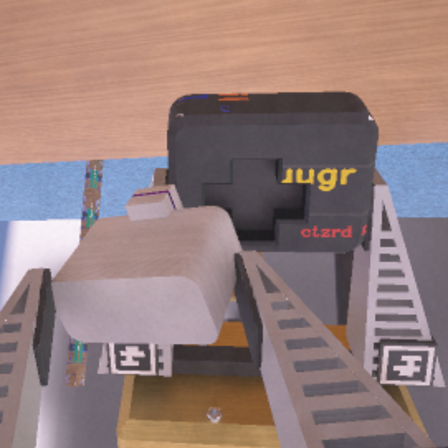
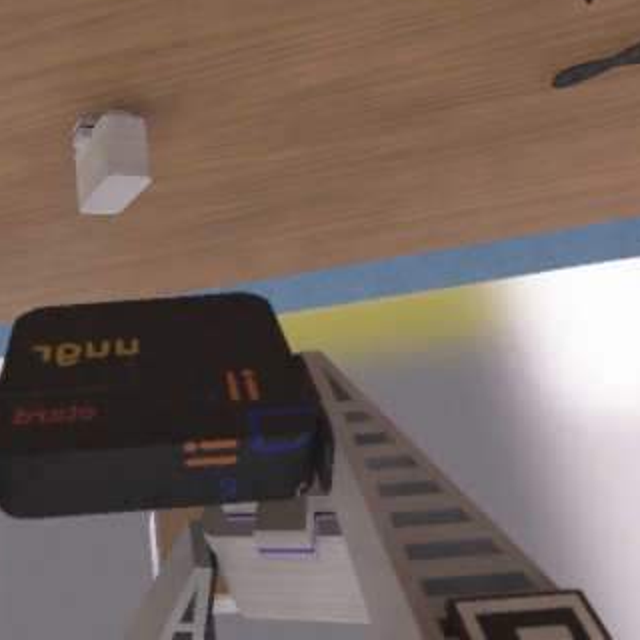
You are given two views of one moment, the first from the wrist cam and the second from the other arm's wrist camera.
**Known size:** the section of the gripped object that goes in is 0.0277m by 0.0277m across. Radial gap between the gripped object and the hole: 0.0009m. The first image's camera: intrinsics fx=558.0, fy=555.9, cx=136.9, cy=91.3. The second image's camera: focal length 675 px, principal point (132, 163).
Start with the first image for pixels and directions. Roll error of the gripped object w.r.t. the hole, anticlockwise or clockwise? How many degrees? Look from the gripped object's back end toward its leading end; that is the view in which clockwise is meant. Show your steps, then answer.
Across its leading end, its midline runs from (132, 230) to (217, 222)
Matched to the hole, that would run from (129, 218) to (219, 236)
So it's rolled about 19° anticlockwise
Answer: 19° anticlockwise

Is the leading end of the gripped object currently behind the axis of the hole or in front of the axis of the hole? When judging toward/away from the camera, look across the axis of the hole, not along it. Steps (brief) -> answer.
Leading end at (173, 226), hole at (255, 204)
Gap along the axis ≈ 13.9 mm
Pushed straight in, it lands at (174, 197)
Its miss has a component of 8.9 px toward the viewer
Scale that way ≈ 2.77 px/mm
Offset = 8.9 / 2.77 = 3.2 mm
Answer: in front

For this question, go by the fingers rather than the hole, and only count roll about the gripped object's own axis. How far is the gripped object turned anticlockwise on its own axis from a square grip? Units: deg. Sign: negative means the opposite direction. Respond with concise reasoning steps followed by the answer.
Across its leading end, its midline runs from (132, 230) to (217, 222)
Square in the fingers, that would run from (129, 218) to (219, 235)
So it's rolled about 19° anticlockwise
Answer: +19

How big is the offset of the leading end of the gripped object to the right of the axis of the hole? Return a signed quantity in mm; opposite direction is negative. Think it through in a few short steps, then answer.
Leading end at (173, 226), hole at (255, 204)
Gap along the axis ≈ 13.9 mm
Pushed straight in, it lands at (174, 197)
Its miss has a component of 79.8 px to the left
Scale that way ≈ 3.39 px/mm
Offset = 79.8 / 3.39 = 23.5 mm
Answer: -23.5
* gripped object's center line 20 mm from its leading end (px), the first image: (147, 275)
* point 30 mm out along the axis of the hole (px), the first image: (266, 276)
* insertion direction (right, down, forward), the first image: [0.09, -0.42, 0.90]
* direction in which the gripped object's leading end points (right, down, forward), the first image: [0.37, -0.39, 0.84]
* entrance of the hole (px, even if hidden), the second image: (171, 438)
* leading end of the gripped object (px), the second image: (284, 476)
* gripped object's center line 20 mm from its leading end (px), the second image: (309, 542)
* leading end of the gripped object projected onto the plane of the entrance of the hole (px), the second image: (284, 422)

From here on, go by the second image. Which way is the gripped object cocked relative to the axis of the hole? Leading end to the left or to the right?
left
